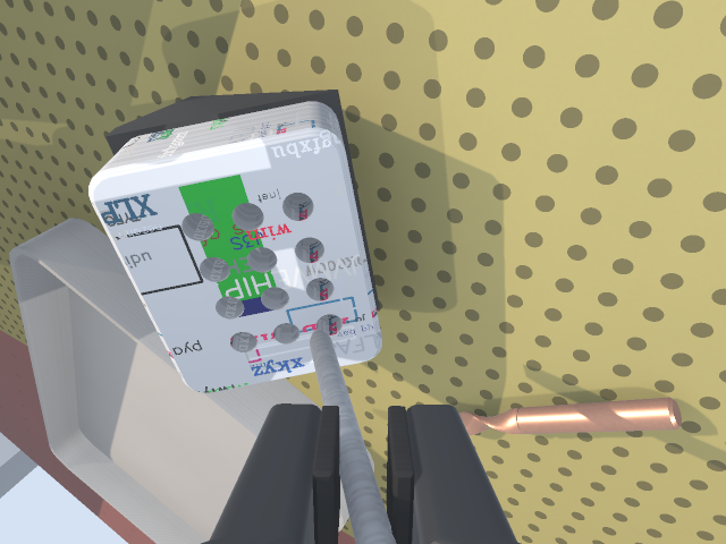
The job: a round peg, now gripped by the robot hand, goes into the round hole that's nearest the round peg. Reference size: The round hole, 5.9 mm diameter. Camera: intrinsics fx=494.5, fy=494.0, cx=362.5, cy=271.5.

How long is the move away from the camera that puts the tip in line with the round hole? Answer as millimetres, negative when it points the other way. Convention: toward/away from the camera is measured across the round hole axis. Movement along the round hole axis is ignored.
-0.3
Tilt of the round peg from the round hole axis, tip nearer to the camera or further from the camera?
Further
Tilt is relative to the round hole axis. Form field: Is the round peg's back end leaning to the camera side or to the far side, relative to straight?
The back end leans 10° to the camera side.
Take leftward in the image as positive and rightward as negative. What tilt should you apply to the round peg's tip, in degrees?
-6°
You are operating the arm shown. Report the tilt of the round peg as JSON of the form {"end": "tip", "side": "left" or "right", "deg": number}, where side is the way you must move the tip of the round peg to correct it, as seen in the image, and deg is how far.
{"end": "tip", "side": "right", "deg": 6}
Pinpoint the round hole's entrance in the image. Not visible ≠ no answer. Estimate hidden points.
x=329, y=325
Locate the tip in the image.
x=318, y=336
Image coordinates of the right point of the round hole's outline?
x=342, y=324
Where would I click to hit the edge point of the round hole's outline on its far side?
x=330, y=335
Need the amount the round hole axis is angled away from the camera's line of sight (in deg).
38
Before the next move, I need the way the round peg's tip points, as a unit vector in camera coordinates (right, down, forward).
[-0.21, -0.36, 0.91]
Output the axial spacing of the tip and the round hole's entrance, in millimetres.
3.3
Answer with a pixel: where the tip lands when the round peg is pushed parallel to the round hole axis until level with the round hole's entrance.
x=318, y=326
